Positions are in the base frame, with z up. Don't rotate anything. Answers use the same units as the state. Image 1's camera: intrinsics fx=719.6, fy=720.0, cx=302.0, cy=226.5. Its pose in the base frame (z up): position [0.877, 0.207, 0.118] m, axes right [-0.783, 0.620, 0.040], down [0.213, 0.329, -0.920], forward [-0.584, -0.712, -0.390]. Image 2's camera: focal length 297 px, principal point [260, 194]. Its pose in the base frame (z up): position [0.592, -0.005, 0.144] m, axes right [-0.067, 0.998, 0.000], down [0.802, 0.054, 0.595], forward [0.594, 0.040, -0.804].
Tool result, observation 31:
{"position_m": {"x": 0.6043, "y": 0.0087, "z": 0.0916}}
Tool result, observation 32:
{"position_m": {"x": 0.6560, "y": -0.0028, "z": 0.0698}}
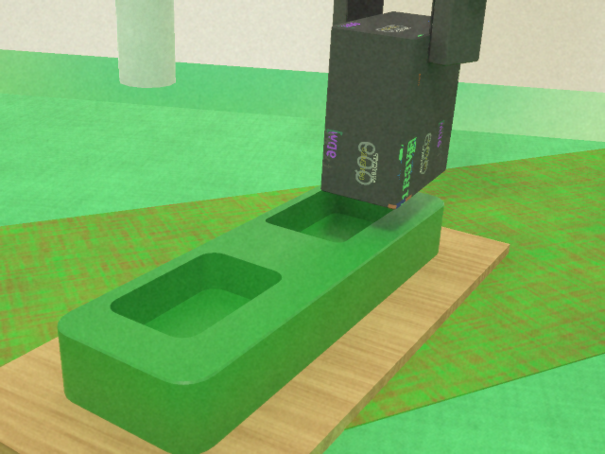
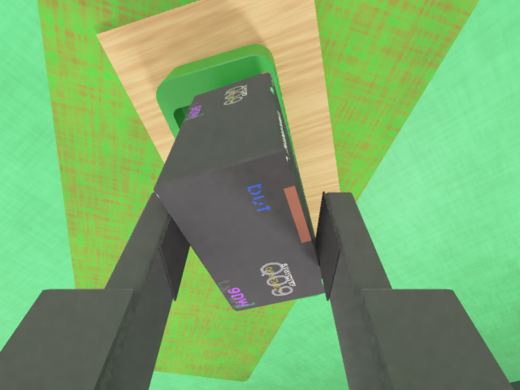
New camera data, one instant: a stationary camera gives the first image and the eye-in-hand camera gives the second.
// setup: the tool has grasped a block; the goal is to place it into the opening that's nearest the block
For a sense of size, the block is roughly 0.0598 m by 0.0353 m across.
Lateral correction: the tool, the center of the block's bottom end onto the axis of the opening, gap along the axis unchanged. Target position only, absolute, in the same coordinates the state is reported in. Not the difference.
{"x": 0.6717, "y": -0.0156, "z": 0.0698}

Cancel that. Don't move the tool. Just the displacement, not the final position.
{"x": 0.0000, "y": 0.0000, "z": 0.0000}

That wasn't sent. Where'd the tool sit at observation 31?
{"x": 0.6043, "y": 0.0087, "z": 0.0916}
